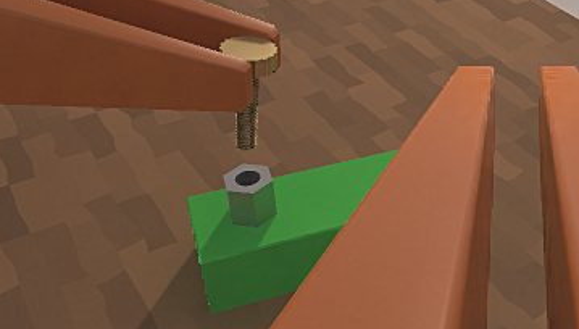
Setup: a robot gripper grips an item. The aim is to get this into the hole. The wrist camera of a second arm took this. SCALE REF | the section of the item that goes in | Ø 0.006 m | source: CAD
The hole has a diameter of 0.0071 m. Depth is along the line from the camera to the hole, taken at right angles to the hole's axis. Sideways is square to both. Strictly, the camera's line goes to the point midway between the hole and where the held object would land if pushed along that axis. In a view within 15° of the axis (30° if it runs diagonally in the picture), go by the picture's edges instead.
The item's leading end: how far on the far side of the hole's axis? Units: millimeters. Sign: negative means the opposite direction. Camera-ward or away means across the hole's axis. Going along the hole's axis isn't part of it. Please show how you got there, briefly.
Tip at x=245, y=145, hole at x=247, y=178
Gap along the axis ≈ 11.8 mm
Pushed straight in, it lands at x=250, y=178
Its miss has a component of 0.9 px towards the camera
Scale that way ≈ 2.13 px/mm
Offset = 0.9 / 2.13 = 0.4 mm
Final answer: -0.4

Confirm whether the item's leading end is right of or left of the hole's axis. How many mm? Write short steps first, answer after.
Tip at x=245, y=145, hole at x=247, y=178
Gap along the axis ≈ 11.8 mm
Pushed straight in, it lands at x=250, y=178
Its miss has a component of 2.7 px right
Scale that way ≈ 3.67 px/mm
Offset = 2.7 / 3.67 = 0.7 mm
Final answer: right, 0.7 mm

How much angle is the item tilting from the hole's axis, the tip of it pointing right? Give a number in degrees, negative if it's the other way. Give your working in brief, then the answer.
Tip at x=245, y=145
30 mm back along its center line: x=248, y=50
If it were straight, that would be at x=232, y=52
The difference has a component of 16.8 px right
At about 4.05 px/mm, that's 16.8 / 4.05 = 4.1 mm
Its top leans asin(4.1 / 30) = 8° that way, so its tip points left
Final answer: -8
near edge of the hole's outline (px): x=248, y=185
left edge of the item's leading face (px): x=234, y=146
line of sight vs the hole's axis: 52°
